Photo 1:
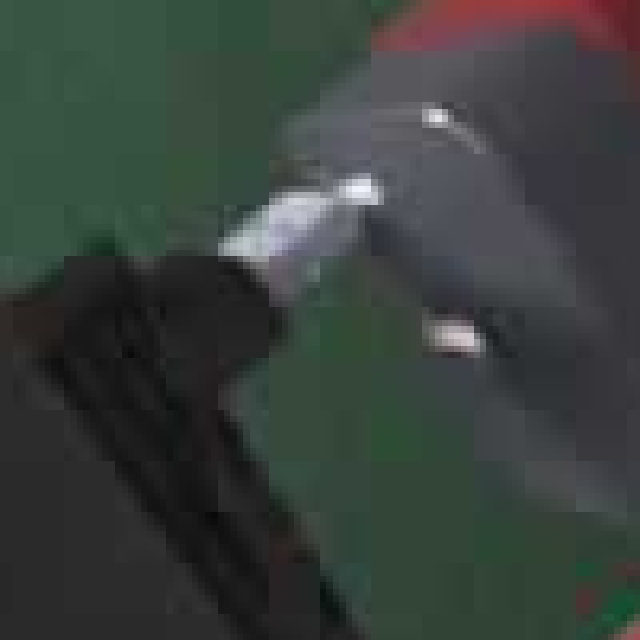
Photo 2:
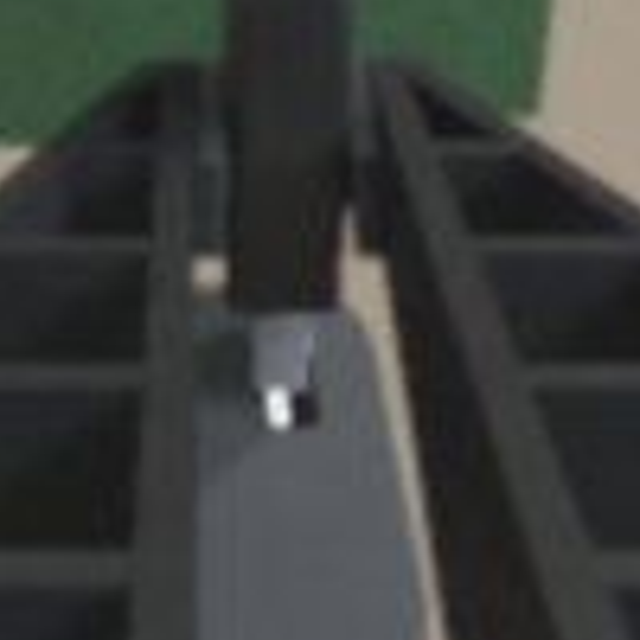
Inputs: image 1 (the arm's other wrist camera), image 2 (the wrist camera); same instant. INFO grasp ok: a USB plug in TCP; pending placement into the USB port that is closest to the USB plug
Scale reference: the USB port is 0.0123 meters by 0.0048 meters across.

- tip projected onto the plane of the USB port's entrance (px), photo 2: (277, 357)
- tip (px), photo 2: (278, 338)
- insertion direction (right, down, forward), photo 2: [0.00, 0.80, 0.60]
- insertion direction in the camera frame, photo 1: [0.78, -0.60, 0.17]
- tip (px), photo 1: (327, 210)
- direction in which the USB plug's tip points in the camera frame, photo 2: [0.01, 0.77, 0.64]
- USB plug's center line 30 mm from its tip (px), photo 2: (283, 73)
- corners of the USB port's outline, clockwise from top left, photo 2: (248, 323), (304, 320), (322, 426), (264, 430)
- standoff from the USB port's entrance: 2.2 mm
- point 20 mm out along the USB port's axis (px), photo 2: (289, 196)
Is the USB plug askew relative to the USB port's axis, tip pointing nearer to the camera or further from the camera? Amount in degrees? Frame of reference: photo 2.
further, 3 degrees
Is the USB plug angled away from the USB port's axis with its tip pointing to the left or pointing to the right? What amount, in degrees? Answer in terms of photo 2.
0 degrees
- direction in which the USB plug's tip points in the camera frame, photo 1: [0.76, -0.61, 0.22]
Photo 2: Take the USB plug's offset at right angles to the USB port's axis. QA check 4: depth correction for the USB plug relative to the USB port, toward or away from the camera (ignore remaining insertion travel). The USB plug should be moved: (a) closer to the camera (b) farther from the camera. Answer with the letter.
a
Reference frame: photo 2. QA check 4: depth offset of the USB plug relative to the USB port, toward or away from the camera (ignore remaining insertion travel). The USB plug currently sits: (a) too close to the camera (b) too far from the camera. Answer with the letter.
b
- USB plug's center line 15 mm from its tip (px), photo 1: (211, 307)
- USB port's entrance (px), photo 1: (351, 193)
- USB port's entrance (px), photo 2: (284, 373)
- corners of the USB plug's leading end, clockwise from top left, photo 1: (287, 190), (344, 193), (370, 232), (311, 226)
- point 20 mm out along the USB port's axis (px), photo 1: (189, 322)
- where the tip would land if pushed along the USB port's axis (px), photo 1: (345, 196)
